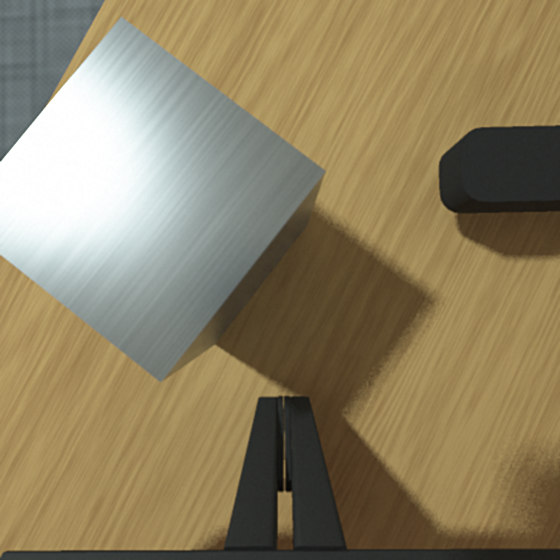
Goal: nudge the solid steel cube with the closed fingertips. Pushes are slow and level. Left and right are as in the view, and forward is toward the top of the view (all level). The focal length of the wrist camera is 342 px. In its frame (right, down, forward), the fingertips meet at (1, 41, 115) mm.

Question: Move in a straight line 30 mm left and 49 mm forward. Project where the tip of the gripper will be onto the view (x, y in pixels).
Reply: (197, 256)

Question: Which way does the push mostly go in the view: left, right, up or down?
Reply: up

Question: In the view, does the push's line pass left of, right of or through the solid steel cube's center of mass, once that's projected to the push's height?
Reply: Left of it

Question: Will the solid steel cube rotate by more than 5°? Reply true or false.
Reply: true

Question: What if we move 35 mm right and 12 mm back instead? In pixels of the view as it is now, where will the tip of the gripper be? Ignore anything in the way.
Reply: (387, 439)

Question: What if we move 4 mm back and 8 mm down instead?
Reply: (283, 404)

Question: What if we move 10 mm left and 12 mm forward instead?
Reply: (255, 366)
